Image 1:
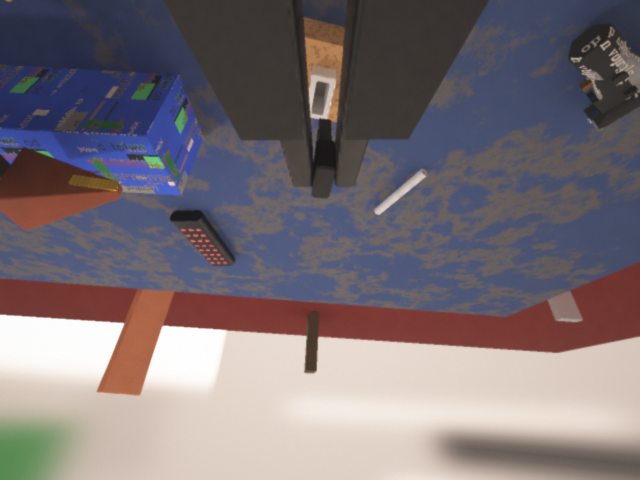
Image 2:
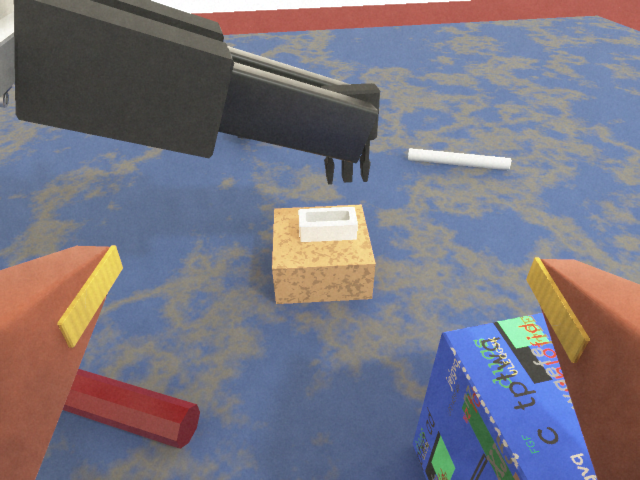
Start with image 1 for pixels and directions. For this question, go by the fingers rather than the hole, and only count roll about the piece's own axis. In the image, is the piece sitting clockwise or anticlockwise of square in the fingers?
clockwise
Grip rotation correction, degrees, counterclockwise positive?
+8°
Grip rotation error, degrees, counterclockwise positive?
-8°
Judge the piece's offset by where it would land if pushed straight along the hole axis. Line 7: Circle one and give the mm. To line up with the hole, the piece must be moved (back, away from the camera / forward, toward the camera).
Forward, toward the camera, 9.5 mm
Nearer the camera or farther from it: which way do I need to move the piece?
Nearer the camera.
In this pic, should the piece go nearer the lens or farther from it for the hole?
Nearer
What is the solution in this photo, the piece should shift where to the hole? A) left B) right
A
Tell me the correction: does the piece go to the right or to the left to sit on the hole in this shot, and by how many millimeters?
To the left, 3.0 millimeters
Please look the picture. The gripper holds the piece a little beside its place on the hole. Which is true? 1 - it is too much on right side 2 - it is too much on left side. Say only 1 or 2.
1
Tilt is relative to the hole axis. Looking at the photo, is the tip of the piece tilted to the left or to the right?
To the left.
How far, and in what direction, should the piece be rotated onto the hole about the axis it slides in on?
3 degrees clockwise
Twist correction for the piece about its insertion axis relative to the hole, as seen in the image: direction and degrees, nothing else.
clockwise 3°
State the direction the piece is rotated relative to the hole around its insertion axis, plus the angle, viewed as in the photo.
counterclockwise, 3°
